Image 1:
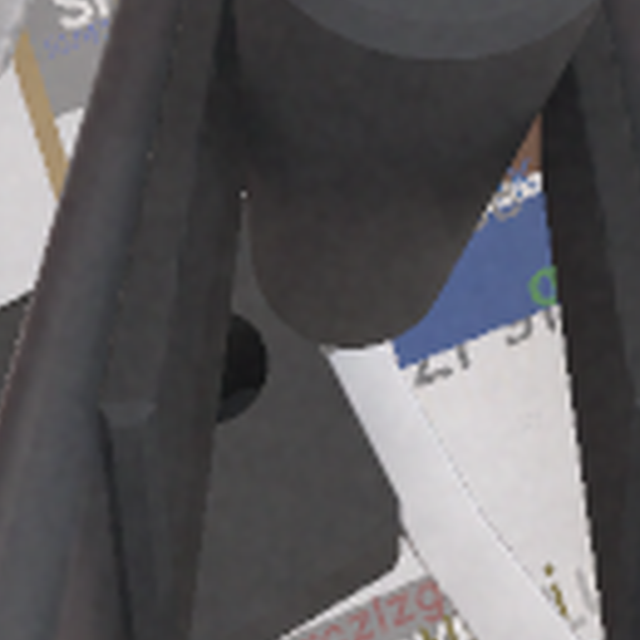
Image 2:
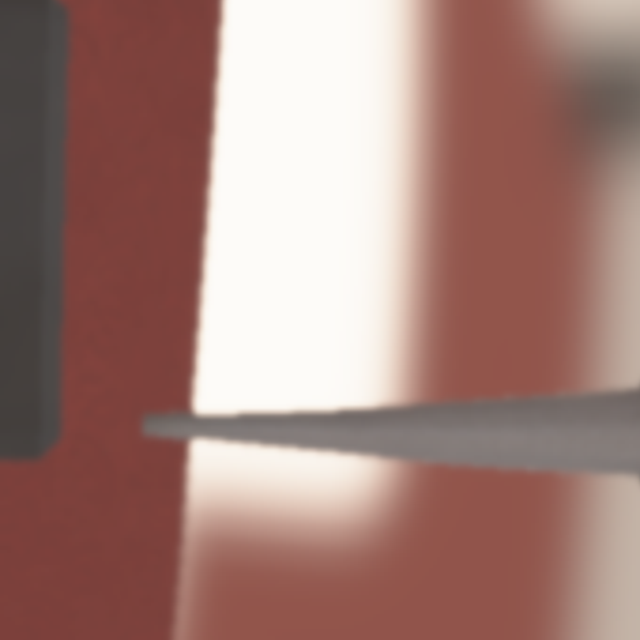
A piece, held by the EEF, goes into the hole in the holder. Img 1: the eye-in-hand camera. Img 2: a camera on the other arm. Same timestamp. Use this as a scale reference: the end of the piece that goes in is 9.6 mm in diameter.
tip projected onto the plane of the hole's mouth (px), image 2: x=53, y=423
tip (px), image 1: x=328, y=346
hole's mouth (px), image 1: x=213, y=365
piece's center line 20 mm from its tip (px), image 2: x=351, y=431
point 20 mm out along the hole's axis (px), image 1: x=193, y=330
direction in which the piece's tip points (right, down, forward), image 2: [-1.00, -0.06, -0.03]
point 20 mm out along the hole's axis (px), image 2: x=253, y=293
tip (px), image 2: x=143, y=423
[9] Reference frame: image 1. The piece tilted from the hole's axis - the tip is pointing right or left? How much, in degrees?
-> 4 degrees left
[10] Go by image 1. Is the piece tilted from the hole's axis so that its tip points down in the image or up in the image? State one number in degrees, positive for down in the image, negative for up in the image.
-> -3
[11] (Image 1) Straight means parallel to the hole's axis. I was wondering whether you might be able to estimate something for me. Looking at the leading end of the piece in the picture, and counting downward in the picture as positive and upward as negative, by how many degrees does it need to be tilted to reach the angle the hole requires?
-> +3°
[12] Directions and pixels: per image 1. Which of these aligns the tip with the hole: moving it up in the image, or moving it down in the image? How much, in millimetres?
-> 0.6 mm down
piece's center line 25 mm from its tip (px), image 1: x=337, y=308
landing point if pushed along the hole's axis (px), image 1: x=331, y=360
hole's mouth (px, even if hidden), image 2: x=53, y=291
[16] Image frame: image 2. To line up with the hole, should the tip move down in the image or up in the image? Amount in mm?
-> 12.6 mm up
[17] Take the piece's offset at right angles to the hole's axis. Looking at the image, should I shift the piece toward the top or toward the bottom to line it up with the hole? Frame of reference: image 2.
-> Shift it toward the top of the image.
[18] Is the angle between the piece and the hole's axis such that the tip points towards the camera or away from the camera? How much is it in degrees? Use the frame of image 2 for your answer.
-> 4 degrees away
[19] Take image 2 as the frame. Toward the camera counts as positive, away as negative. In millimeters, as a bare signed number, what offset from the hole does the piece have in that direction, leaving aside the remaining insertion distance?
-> 4.4
